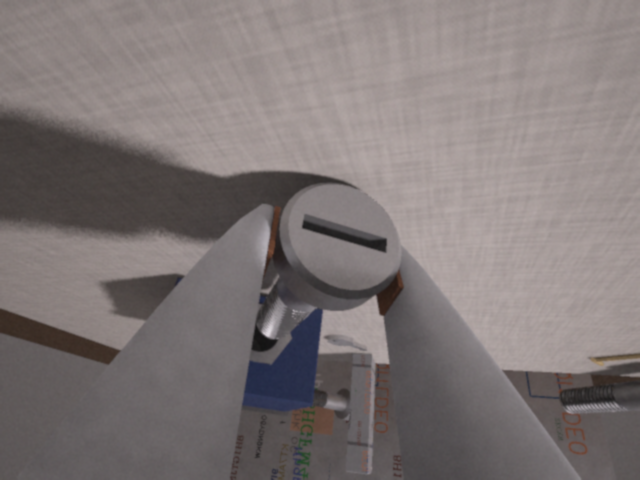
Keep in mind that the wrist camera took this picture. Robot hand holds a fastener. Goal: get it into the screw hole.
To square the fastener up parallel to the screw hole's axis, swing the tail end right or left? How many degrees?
0°

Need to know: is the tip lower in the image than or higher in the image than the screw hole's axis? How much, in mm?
higher, 3 mm

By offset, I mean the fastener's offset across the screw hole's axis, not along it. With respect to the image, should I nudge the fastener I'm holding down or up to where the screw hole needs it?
down
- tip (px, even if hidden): (274, 320)
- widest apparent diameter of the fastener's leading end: 35 px
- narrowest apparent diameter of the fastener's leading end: 34 px
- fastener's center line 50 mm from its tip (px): (301, 288)
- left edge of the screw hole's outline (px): (241, 330)
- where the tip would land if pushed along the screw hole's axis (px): (268, 327)
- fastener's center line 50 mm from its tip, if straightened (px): (301, 288)
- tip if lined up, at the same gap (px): (266, 325)
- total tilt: 0°
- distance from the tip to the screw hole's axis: 5 mm
